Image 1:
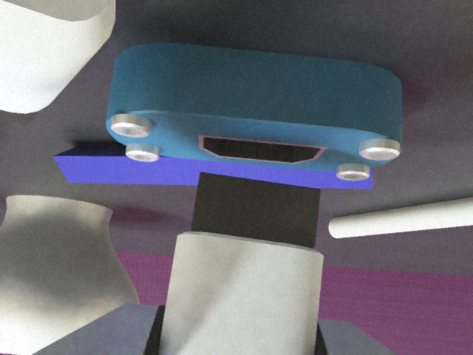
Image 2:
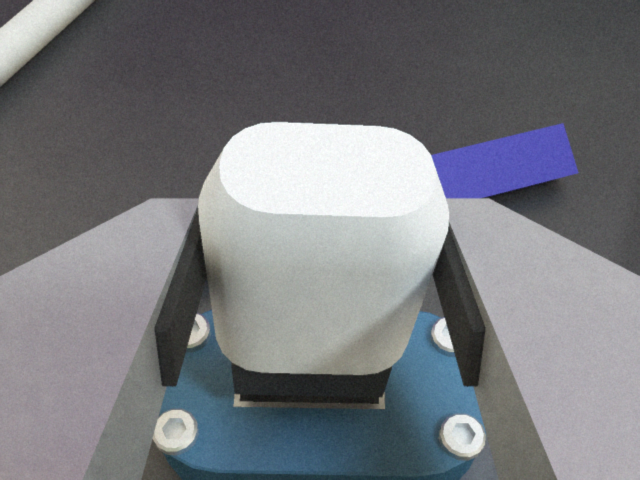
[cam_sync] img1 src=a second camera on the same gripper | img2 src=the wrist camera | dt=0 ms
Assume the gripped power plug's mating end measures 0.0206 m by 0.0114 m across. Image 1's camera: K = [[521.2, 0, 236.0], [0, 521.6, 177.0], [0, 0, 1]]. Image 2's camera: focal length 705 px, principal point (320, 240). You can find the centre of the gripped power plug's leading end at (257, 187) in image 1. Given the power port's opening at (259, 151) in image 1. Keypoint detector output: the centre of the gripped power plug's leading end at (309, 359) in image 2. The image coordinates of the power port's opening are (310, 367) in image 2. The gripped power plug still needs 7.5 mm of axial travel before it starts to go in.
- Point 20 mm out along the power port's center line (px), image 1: (251, 258)
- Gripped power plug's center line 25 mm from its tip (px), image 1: (239, 331)
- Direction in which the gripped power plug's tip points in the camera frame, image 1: [0.14, -0.96, 0.25]
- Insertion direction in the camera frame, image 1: [0.08, -0.97, 0.22]
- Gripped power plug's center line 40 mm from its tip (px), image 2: (326, 184)
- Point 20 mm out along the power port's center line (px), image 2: (308, 300)
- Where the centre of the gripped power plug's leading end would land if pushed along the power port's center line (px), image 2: (309, 381)
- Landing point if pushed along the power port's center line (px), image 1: (260, 147)
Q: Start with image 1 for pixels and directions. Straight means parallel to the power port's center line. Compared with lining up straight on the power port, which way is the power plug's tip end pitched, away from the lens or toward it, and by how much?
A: Away from the lens, 2°
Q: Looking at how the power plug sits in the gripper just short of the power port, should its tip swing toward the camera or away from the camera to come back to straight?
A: Its tip should swing 2° toward the camera.
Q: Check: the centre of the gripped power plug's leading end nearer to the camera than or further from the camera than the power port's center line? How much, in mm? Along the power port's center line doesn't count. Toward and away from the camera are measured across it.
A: Nearer, 2.4 mm
